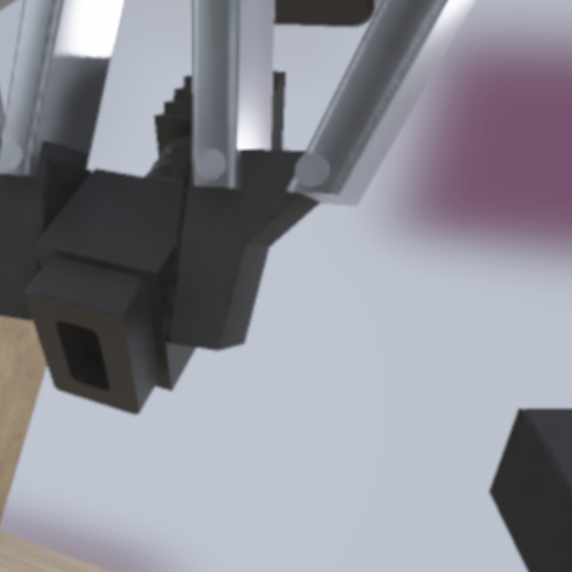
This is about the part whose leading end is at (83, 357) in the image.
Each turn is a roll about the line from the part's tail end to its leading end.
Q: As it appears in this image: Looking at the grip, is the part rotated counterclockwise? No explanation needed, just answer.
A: No
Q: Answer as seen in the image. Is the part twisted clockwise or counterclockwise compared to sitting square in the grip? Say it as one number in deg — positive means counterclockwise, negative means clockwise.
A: -5
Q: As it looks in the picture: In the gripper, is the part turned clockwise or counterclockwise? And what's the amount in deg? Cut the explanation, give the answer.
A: 5° clockwise
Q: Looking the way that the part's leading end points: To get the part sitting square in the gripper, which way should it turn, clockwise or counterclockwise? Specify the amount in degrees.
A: 5° clockwise
